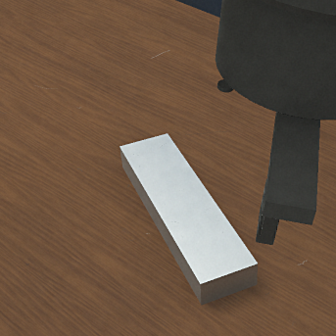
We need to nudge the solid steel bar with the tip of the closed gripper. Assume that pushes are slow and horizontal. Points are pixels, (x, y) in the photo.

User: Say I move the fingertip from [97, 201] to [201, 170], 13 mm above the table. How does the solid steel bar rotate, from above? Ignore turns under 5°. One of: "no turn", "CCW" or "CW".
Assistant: CW

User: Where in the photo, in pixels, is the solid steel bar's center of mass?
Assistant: [182, 210]

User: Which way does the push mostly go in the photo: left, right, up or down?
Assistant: right
